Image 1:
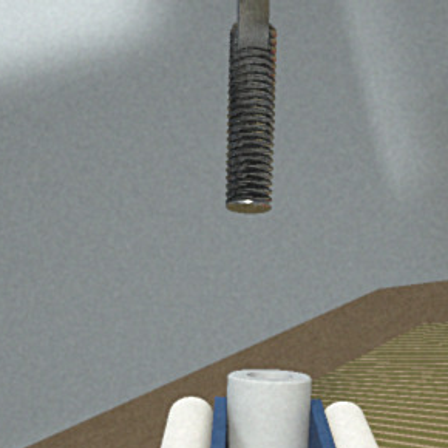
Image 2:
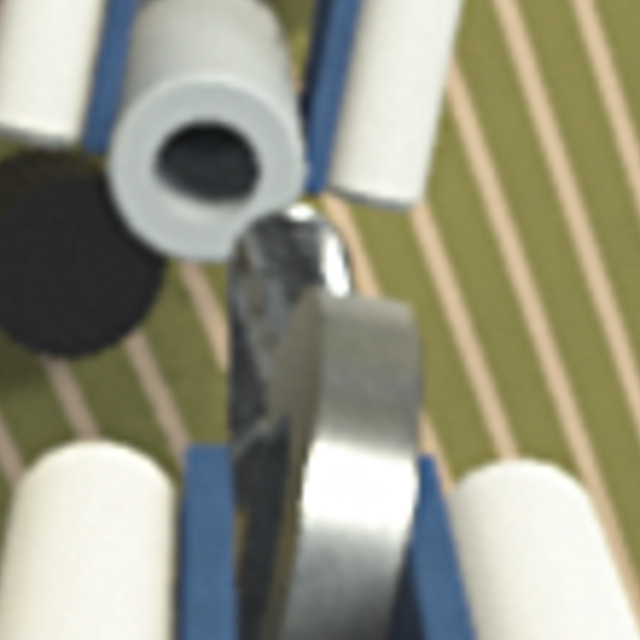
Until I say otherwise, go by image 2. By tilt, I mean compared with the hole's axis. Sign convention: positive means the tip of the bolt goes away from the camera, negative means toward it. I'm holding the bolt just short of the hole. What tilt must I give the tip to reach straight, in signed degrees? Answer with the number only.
6

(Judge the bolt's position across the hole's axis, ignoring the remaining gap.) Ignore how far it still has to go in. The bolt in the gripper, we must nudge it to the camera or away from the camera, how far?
Away from the camera, 1.8 mm.

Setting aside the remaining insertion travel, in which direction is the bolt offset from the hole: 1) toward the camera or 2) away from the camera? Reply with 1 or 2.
1

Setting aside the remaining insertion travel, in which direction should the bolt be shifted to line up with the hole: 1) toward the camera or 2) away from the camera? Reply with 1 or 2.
2

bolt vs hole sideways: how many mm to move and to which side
5.4 mm, left

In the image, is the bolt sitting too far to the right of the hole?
Yes

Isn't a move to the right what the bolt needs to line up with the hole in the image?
No
